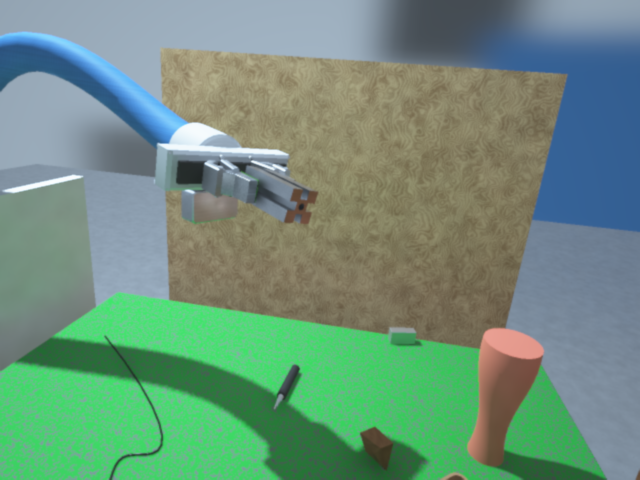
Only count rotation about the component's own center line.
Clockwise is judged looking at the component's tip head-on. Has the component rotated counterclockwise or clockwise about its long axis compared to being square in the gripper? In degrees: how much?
clockwise, 7°

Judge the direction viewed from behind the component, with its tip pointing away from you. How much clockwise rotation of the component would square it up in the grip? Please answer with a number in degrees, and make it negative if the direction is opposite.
7
